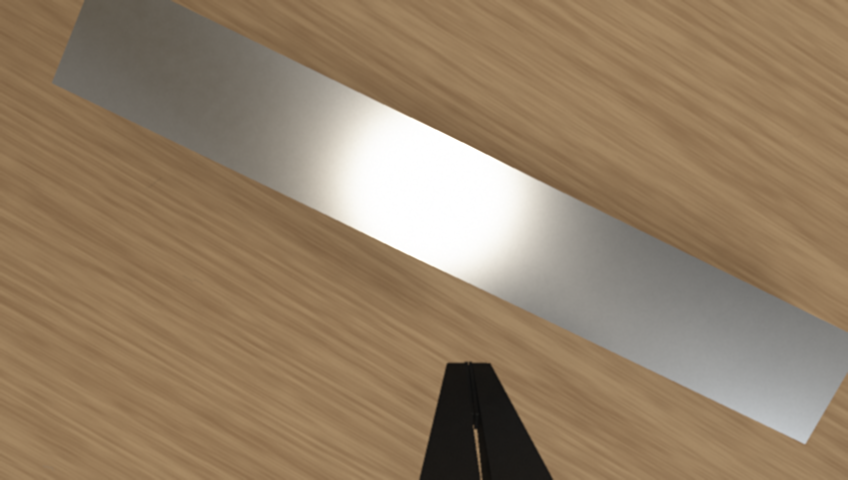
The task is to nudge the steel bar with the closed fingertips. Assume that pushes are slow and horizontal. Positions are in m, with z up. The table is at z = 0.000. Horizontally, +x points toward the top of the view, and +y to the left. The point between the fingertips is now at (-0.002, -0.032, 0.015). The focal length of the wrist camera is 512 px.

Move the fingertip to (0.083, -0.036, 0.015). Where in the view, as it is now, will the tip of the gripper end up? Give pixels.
(492, 2)

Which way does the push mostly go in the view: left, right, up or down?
up

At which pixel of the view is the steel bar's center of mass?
(463, 212)

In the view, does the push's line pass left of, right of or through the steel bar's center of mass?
Right of it

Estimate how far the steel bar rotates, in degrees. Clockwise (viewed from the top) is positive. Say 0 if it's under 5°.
-33

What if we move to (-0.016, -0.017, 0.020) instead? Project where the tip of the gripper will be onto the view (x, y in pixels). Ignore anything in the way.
(406, 430)
